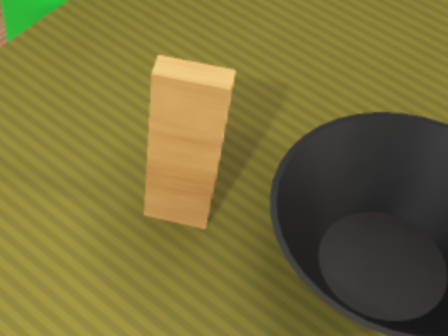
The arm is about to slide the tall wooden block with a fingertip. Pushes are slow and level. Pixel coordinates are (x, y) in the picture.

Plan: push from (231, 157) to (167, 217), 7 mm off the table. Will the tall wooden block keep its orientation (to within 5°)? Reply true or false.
false
